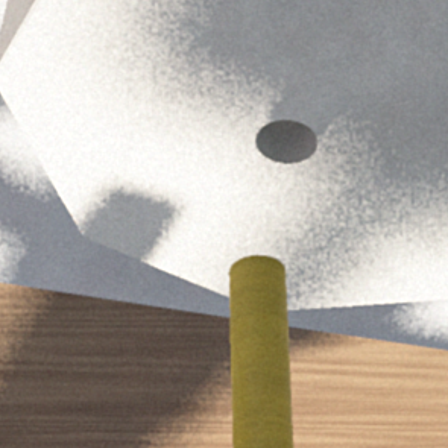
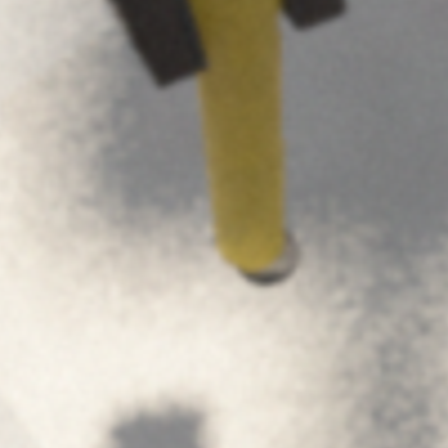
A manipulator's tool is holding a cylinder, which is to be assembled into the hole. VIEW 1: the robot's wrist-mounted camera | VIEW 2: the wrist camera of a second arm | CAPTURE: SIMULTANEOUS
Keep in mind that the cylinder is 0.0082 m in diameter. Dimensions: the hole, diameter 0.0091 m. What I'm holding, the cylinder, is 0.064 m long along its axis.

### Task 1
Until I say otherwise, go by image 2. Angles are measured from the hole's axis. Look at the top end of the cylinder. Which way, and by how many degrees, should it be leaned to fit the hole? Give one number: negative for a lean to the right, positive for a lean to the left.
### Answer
+5°
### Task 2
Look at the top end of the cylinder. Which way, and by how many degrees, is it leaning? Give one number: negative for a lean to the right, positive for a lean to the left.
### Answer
-5°
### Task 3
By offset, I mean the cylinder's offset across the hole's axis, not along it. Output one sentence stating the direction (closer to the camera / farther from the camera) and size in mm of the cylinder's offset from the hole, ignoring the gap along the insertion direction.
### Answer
The cylinder is 7.1 mm closer to the camera.
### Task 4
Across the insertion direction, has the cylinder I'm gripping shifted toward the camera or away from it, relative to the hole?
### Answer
It has shifted toward the camera.
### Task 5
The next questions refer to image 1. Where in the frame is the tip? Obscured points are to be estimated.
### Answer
x=257, y=271
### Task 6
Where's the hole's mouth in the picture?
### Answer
x=286, y=142
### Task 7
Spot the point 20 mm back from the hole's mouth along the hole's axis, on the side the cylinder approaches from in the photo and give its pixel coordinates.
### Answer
x=278, y=257
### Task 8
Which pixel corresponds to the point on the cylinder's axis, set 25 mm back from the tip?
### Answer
x=262, y=426
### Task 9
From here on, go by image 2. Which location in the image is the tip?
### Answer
x=250, y=239
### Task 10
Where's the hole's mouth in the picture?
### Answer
x=267, y=255
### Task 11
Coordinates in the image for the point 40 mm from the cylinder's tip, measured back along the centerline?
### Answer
x=235, y=17
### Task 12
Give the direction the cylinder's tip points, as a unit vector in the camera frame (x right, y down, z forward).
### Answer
[-0.07, 0.39, 0.92]
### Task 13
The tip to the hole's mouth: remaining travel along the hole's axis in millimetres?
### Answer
17.9 mm
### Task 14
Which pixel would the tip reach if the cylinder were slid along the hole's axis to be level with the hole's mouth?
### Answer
x=267, y=305
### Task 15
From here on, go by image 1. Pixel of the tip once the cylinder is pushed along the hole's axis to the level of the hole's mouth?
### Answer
x=265, y=171
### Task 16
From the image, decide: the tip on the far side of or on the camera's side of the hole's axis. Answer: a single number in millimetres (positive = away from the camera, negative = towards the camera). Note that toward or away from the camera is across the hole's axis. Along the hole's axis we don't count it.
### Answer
+6.7
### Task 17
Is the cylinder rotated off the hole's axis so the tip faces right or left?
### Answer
Left
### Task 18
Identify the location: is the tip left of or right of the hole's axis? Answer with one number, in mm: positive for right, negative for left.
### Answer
-2.8
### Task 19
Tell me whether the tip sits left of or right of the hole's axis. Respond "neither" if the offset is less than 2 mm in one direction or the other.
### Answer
Left
